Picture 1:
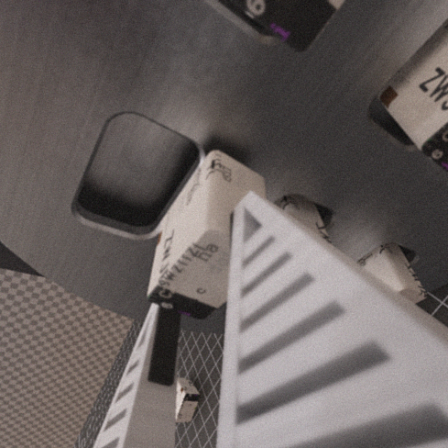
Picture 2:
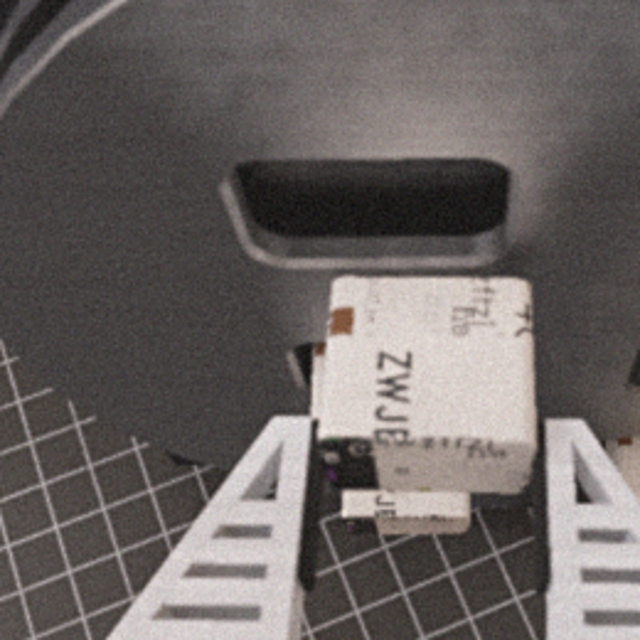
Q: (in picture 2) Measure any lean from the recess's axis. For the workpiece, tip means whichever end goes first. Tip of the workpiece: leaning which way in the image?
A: Right

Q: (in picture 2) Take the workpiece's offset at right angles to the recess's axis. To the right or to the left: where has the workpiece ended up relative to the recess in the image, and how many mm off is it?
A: To the right, 7.3 mm

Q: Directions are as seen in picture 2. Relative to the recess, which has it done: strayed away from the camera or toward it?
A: away

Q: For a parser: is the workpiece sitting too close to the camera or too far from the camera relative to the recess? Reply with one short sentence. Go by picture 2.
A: It is too far from the camera.

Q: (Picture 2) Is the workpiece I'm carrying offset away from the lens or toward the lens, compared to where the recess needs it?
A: It's offset away from the lens.

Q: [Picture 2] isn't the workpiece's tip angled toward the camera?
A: no

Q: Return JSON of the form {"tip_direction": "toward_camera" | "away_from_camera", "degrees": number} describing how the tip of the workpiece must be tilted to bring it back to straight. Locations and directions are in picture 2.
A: {"tip_direction": "toward_camera", "degrees": 9}
